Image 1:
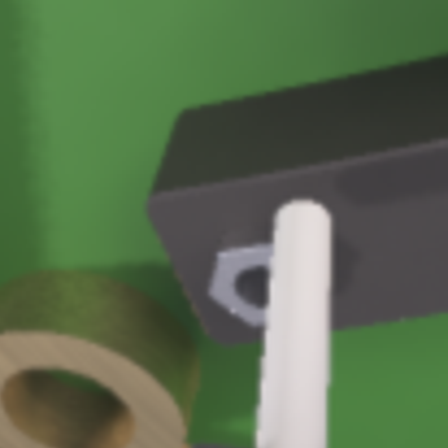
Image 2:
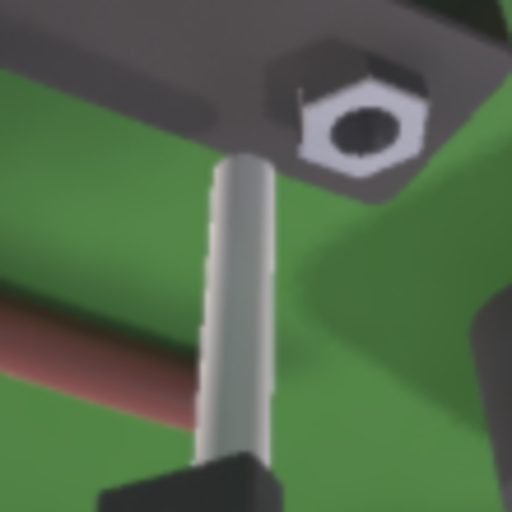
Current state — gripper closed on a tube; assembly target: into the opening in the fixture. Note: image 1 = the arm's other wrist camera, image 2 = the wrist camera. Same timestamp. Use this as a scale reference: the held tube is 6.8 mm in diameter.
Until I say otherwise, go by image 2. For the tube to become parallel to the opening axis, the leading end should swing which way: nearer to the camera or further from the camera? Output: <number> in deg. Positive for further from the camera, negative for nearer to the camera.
-2.1
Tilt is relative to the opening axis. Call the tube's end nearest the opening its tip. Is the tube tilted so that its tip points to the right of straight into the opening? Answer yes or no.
yes
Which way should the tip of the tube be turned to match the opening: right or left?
Left
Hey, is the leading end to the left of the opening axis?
yes
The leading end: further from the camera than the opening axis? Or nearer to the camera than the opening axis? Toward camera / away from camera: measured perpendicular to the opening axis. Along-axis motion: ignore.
further
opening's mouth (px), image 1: (263, 288)
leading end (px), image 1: (303, 223)
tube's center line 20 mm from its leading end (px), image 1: (297, 332)
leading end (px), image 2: (244, 175)
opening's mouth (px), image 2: (365, 132)
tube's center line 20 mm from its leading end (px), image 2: (238, 317)
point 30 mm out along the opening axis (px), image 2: (402, 357)
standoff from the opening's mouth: 1.4 mm
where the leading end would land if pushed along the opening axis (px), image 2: (243, 166)
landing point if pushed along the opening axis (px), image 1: (304, 216)
